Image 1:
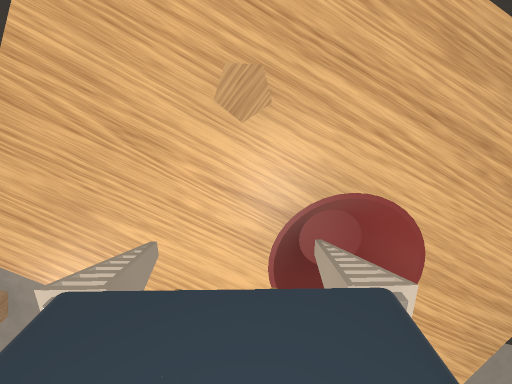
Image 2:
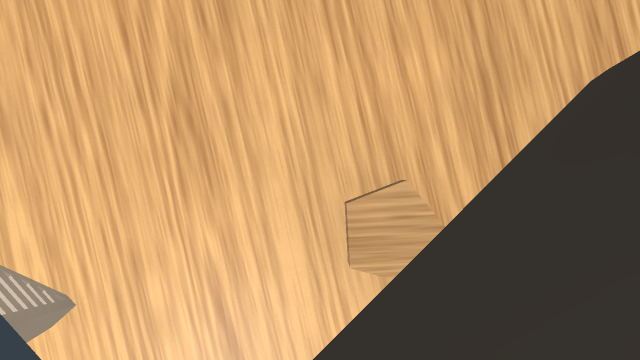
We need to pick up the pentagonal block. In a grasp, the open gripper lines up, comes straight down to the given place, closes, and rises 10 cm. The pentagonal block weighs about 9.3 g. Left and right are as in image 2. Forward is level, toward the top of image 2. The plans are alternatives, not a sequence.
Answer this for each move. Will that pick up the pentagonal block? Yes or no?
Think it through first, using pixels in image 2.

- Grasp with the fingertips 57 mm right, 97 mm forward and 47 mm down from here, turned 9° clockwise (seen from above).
Open fingertips: (288, 8) and (426, 221)
Their height above the table: 7 mm
Way in: a finger hits the pentagonal block at (438, 218).
Answer: No

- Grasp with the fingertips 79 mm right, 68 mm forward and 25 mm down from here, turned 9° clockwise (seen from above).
Open fingertips: (354, 78) and (506, 314)
Their height above the table: 28 mm
Way in: clear.
Between the pads: nothing. They close 11 mm short of it.
Answer: No

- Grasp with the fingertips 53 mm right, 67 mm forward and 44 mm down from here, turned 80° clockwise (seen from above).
Open fingertips: (270, 298) and (428, 96)
Their height above the table: 10 mm
Way in: clear.
The fingers overlap it by 8 mm from their tips.
They meet a corner or a slope.
That's too steep for friction to hold.
Answer: No

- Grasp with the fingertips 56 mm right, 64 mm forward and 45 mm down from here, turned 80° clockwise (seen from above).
Open fingertips: (278, 306) and (435, 105)
Their height above the table: 8 mm
Way in: clear.
The fingers overlap it by 10 mm from their tips.
They only catch its edge, so the first finger pushes it aside.
Answer: No

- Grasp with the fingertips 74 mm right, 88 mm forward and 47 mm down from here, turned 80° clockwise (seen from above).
Open fingertips: (327, 240) and (483, 40)
Their height above the table: 7 mm
Way in: clear.
The fingers overlap it by 11 mm from their tips.
They only catch its edge, so the first finger pushes it aside.
Answer: No
